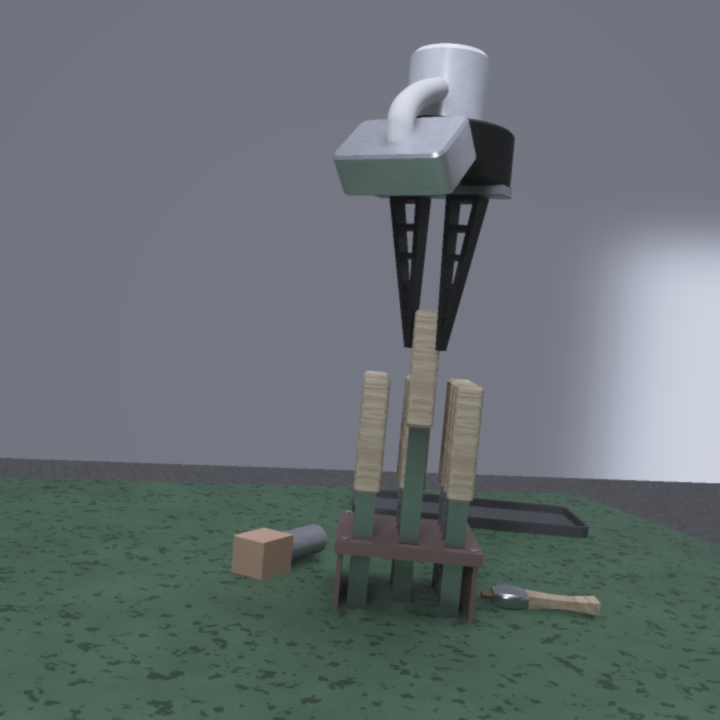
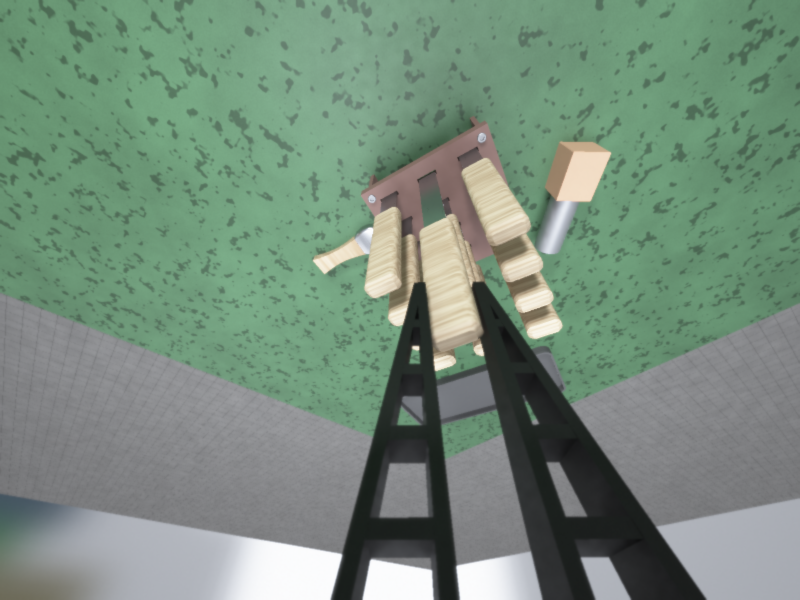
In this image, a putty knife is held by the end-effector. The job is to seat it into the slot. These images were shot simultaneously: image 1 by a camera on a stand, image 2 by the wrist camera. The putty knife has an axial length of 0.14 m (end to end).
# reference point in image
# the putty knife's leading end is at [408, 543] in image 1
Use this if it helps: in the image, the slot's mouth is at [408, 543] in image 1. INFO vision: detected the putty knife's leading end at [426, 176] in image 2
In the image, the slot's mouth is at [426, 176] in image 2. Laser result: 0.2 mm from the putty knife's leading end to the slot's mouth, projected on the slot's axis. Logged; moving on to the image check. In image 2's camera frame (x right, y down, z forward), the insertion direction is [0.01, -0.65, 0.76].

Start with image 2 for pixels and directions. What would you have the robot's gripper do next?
It's lined up and straight, so guide it straight in.
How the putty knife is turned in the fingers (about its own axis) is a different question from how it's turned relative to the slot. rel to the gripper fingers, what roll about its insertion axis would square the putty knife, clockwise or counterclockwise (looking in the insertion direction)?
clockwise
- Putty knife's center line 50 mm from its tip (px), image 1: [415, 460]
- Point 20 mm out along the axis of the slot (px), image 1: [411, 510]
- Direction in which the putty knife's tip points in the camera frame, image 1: [-0.09, 1.00, 0.04]
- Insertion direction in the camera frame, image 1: [-0.09, 1.00, 0.03]
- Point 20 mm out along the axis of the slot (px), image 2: [429, 188]
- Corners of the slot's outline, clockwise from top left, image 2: [416, 179], [435, 169], [437, 173], [418, 183]
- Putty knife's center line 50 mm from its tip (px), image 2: [433, 210]
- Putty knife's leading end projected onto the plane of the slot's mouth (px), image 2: [426, 176]
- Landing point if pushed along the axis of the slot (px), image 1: [408, 543]
